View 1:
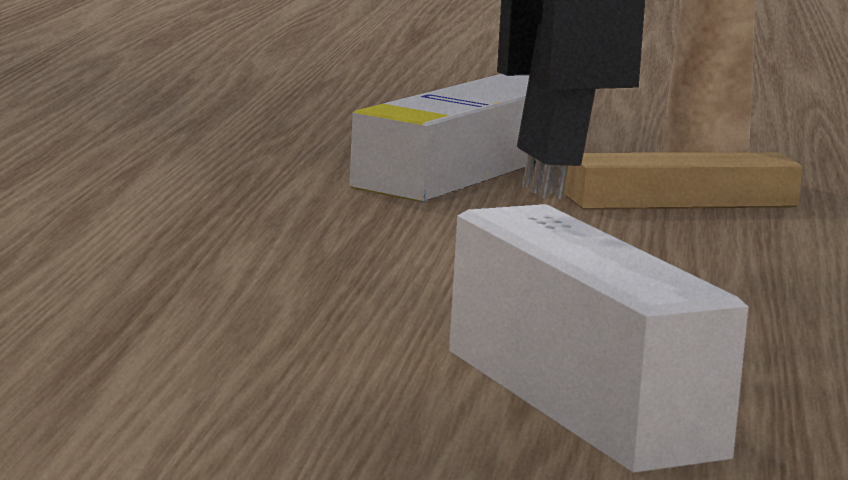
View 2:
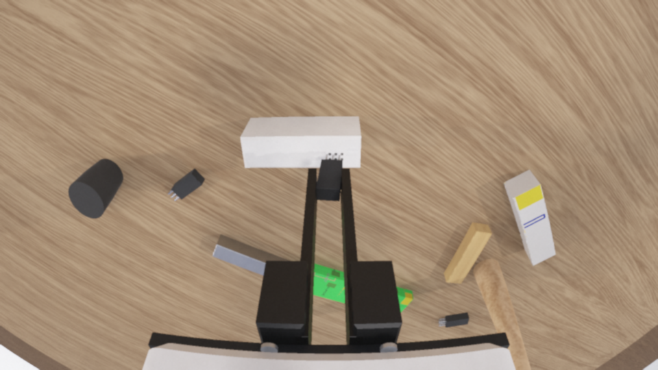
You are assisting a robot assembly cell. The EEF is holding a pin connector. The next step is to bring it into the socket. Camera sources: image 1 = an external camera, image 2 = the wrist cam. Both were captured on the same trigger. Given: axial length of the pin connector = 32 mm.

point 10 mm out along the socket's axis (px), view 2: (335, 165)
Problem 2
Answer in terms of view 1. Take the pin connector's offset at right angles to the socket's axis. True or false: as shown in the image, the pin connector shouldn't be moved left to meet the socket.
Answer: True
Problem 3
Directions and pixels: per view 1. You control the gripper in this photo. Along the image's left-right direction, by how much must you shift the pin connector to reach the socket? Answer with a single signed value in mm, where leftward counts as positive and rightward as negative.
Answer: -2 mm
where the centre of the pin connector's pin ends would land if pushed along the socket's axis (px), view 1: (539, 224)
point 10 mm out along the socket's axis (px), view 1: (553, 172)
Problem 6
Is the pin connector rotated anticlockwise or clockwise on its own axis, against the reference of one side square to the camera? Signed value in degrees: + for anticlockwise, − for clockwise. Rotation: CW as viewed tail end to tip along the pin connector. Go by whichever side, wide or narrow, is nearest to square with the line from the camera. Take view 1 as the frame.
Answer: +31
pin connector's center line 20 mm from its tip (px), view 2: (330, 180)
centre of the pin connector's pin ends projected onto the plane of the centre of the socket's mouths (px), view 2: (333, 152)
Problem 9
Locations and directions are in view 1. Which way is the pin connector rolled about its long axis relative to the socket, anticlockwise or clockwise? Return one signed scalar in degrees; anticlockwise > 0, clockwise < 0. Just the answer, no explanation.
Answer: -1
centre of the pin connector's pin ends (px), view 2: (333, 157)
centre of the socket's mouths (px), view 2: (335, 156)
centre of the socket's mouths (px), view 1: (549, 222)
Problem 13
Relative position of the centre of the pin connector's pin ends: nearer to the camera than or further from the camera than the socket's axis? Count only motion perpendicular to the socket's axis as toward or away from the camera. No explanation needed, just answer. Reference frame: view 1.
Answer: nearer
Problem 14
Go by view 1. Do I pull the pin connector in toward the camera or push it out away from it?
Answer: Push it out away from the camera, 3 mm.
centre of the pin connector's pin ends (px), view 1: (542, 192)
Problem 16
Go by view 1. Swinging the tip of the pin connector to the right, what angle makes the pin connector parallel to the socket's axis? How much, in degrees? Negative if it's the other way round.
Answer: +6
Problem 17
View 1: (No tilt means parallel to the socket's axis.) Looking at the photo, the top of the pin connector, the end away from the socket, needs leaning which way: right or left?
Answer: left
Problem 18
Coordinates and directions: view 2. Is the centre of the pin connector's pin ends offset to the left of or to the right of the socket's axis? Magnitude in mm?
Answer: left, 1 mm
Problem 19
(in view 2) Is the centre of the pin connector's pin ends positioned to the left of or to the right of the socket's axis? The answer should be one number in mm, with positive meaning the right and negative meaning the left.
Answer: -1
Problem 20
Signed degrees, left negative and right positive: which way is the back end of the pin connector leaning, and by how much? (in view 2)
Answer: -4°
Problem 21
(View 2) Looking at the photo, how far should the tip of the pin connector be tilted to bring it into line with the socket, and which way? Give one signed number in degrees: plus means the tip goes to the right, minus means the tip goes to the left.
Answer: -4°
